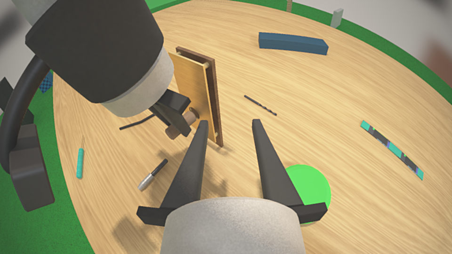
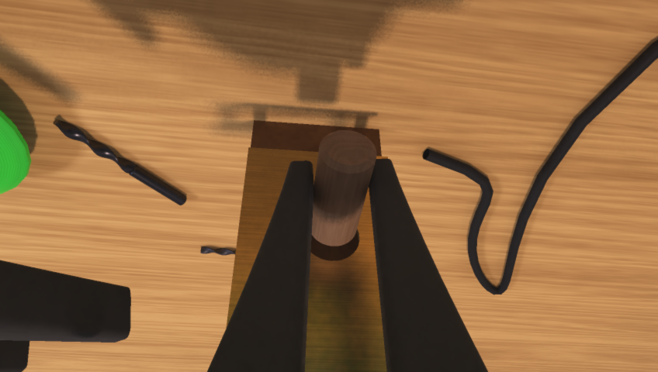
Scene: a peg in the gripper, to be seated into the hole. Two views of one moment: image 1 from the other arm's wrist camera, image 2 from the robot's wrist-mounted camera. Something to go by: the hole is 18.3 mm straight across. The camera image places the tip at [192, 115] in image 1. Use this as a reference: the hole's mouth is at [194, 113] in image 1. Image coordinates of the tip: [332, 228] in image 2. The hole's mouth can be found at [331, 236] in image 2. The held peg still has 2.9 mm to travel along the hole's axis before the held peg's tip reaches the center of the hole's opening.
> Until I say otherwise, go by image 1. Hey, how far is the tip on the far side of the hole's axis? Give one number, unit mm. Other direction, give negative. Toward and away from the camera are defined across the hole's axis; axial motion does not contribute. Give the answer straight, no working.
0.8
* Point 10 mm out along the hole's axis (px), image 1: [188, 118]
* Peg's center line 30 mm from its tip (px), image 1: [173, 131]
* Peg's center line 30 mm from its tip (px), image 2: [344, 167]
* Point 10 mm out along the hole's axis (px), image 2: [335, 218]
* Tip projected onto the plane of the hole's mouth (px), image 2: [331, 233]
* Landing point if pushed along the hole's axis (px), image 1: [194, 113]
